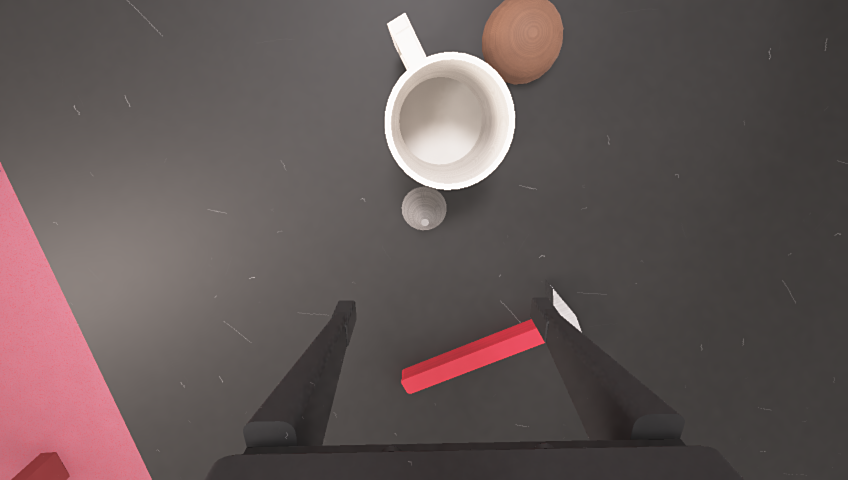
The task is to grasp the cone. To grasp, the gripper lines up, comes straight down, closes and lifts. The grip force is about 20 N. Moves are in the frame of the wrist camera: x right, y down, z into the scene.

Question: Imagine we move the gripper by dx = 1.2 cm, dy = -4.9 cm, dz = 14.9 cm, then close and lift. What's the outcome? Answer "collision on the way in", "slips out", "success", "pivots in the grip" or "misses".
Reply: success

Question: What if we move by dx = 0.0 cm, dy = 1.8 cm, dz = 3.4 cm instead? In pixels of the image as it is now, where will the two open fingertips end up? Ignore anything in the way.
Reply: (368, 330) and (511, 327)

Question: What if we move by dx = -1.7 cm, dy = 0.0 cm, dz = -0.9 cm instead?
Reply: (311, 314) and (496, 311)

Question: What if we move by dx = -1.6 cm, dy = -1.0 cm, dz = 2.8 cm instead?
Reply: (336, 280) and (484, 277)

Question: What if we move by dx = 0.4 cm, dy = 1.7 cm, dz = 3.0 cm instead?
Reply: (374, 331) and (520, 328)

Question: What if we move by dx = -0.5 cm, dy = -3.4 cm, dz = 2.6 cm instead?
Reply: (355, 234) and (505, 232)

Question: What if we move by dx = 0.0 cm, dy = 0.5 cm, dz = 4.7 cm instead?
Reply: (372, 302) and (505, 300)

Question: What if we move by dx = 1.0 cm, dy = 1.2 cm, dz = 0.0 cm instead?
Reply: (378, 336) and (552, 333)

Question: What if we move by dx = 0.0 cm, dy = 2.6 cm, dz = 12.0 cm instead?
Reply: (385, 312) and (484, 310)
